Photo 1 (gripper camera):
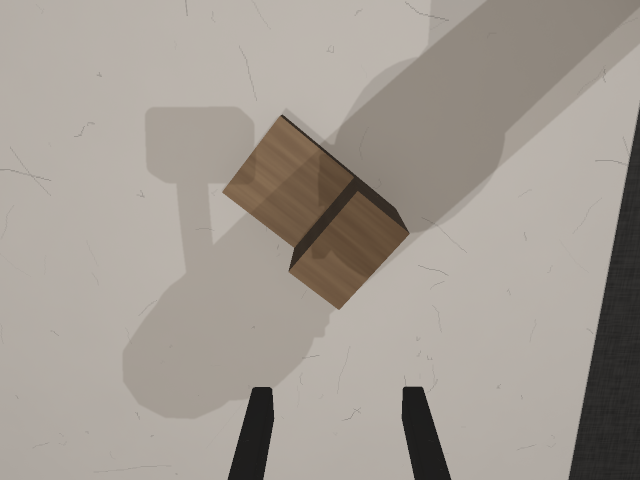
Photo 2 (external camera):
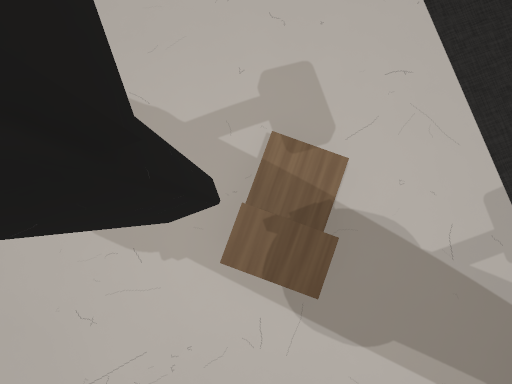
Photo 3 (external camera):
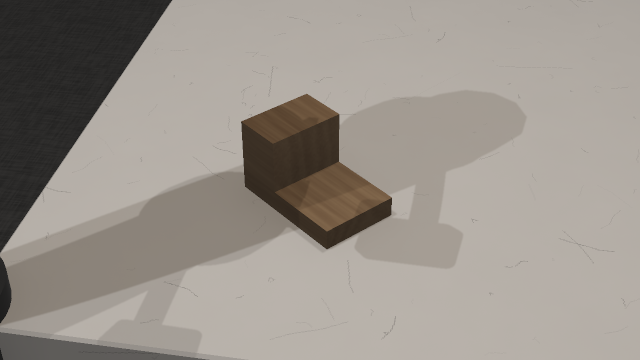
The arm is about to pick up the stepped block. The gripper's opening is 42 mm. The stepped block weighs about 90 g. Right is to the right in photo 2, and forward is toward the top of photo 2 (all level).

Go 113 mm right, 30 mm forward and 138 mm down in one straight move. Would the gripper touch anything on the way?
No.
